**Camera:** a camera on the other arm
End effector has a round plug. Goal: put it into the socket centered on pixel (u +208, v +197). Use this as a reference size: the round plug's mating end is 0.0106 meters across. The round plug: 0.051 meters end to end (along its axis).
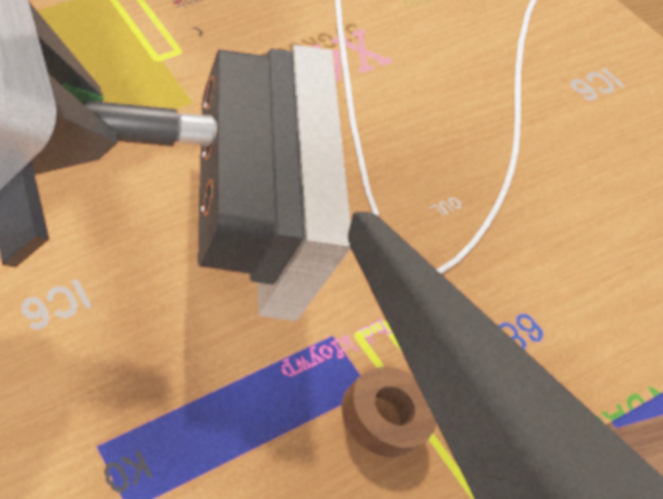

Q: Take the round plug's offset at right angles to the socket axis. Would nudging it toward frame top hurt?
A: Yes
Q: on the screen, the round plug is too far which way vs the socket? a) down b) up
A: b
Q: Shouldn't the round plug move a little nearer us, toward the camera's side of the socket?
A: No
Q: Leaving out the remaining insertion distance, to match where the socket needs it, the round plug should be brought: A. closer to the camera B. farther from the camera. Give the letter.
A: B
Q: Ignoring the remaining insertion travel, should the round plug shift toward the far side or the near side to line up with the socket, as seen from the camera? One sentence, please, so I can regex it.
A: It should shift toward the far side.
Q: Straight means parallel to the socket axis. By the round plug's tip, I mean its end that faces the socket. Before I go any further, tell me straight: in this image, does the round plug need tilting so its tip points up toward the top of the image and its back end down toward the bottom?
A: No
